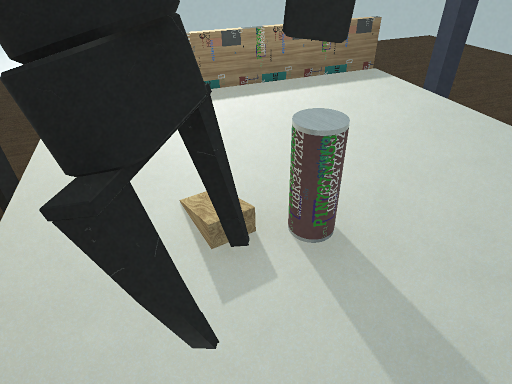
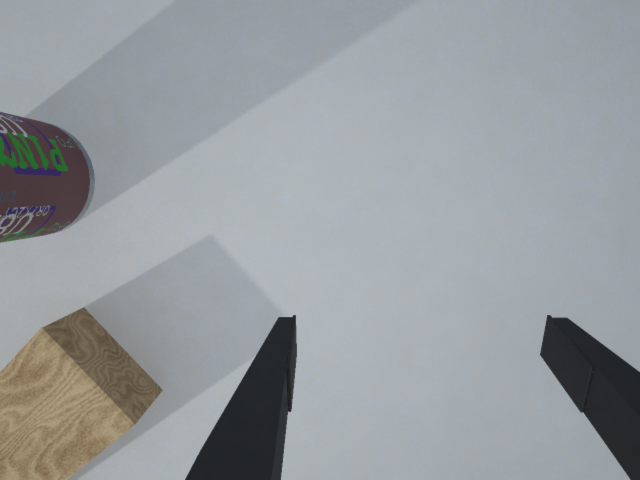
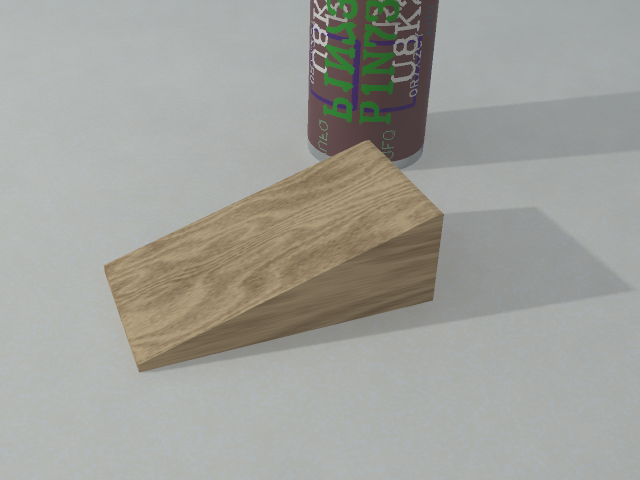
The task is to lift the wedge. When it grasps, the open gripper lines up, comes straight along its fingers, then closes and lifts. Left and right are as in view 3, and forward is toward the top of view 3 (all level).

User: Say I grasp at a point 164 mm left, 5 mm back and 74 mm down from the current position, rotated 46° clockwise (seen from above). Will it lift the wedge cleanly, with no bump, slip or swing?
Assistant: Yes
